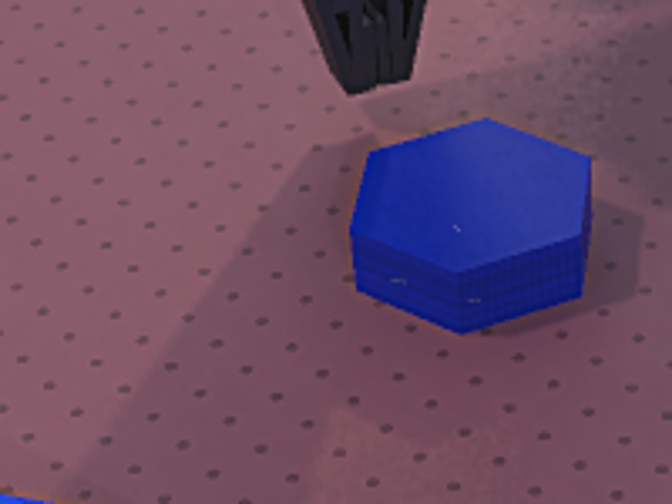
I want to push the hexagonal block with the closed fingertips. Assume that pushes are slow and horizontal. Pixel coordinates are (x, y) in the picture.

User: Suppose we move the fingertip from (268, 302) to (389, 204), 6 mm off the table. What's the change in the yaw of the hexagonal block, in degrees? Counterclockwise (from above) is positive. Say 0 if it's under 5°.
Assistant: -33
